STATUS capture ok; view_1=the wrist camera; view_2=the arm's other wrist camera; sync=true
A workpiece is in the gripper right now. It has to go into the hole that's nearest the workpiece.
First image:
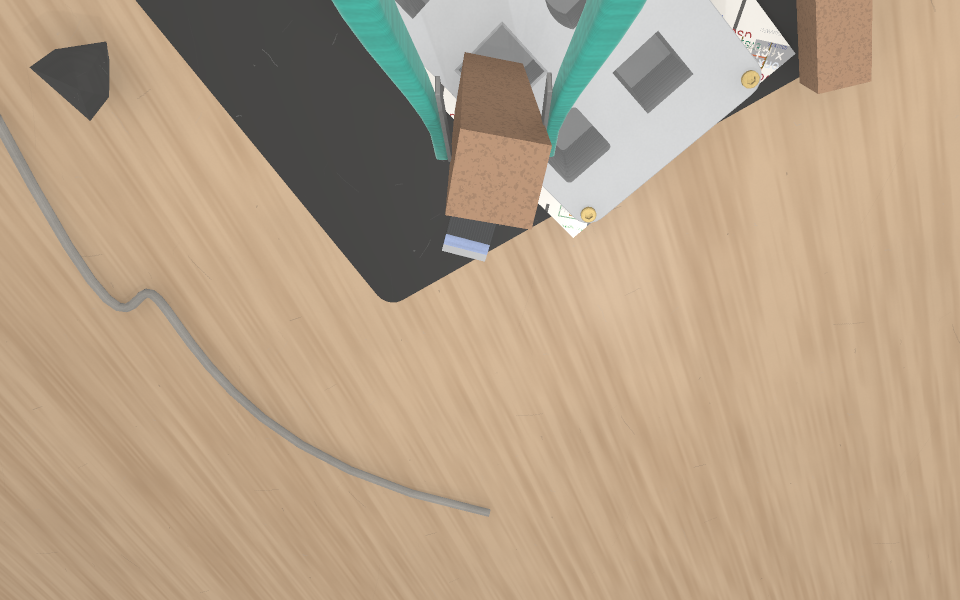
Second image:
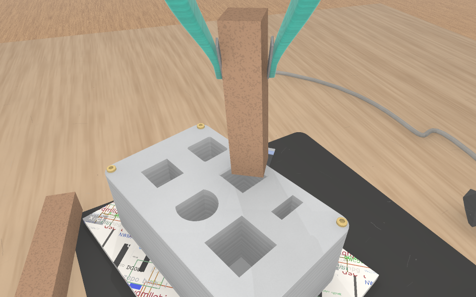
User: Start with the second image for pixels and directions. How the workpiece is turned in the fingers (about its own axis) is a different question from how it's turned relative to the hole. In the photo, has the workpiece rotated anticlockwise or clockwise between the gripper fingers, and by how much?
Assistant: It has rotated 13° clockwise between the fingers.

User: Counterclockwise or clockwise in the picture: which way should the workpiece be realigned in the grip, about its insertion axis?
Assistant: counterclockwise

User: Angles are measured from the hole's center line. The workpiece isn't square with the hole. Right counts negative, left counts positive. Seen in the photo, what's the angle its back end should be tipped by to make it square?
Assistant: -3°

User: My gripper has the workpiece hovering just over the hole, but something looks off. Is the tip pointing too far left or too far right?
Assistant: Too far right.

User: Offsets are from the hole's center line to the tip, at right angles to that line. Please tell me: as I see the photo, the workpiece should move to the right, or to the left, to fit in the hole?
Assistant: To the left

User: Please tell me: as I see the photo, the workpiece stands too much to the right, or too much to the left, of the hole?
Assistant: Too much to the right

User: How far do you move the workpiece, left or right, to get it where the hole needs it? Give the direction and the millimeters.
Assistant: 4.7 mm left

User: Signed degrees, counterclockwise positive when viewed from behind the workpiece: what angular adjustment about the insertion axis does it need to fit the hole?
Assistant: -34

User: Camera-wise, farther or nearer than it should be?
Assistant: Farther

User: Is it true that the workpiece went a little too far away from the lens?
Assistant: Yes

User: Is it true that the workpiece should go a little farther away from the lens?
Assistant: No
